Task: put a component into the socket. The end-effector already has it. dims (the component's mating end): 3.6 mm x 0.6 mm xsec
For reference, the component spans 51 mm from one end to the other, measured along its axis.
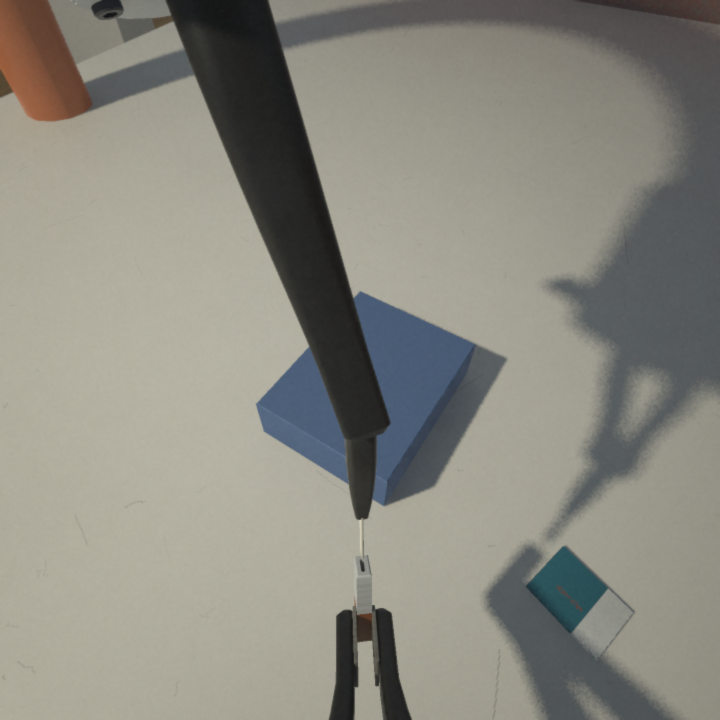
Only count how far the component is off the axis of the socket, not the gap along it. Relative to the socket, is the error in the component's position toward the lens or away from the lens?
Toward the lens
